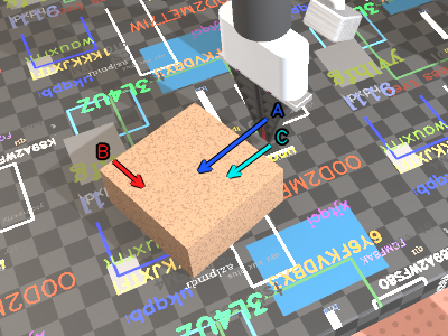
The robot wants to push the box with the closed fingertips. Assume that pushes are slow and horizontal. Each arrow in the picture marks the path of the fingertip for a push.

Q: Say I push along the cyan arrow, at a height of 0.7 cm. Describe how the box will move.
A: It slides along with almost no turn.
